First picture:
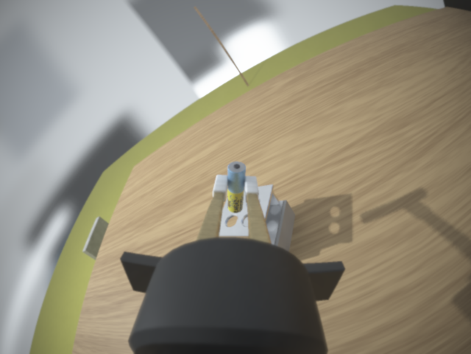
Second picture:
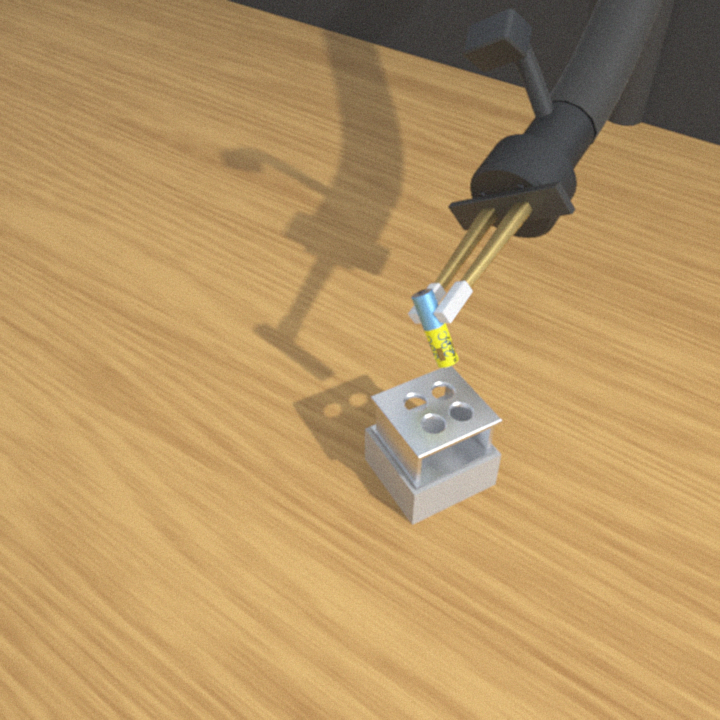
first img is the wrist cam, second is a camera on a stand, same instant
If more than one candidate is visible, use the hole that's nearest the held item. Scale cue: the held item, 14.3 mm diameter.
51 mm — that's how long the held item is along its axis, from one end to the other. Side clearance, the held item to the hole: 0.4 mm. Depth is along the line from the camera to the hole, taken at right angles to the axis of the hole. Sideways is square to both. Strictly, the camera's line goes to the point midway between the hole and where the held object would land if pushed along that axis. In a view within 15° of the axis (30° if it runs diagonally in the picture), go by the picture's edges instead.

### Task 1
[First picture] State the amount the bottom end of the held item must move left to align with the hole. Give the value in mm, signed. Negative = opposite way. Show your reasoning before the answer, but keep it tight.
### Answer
Tip at (235, 207), hole at (248, 219)
Gap along the axis ≈ 25.0 mm
Pushed straight in, it lands at (247, 221)
Its miss has a component of 1.4 px left
Scale that way ≈ 0.98 px/mm
Offset = 1.4 / 0.98 = 1.4 mm
Answer: -1.4
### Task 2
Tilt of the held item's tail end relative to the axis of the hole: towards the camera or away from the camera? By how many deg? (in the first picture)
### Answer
20 deg towards
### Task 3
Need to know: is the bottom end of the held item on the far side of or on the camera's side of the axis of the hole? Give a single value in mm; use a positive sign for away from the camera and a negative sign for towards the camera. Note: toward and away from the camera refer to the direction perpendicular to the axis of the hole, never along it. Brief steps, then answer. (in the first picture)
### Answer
The first picture: tip at (235, 207), hole at (248, 219)
The second picture: tip at (448, 363), hole at (442, 390)
Let g be the gap along the axis, d the offset away from the first picture's camera, and s the offset to the right in the first picture
s ≈ -1.5 mm
In the first picture it looks 16.8 mm out along the axis: 0.71 g + 0.71 d = 16.8
In the second picture it looks 18.2 mm out along the axis: 0.7 g - 0.72 d + 0.04 s = 18.2
Solving: g = 24.9 mm, d = -1.2 mm
Answer: -1.2
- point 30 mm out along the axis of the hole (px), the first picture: (233, 202)
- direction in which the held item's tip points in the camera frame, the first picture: [0.00, 0.72, 0.69]
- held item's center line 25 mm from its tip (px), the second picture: (435, 328)
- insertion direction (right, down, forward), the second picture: [0.00, 0.72, 0.69]
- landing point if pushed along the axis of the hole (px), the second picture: (445, 389)
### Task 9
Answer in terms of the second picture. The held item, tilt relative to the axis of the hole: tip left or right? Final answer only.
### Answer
right
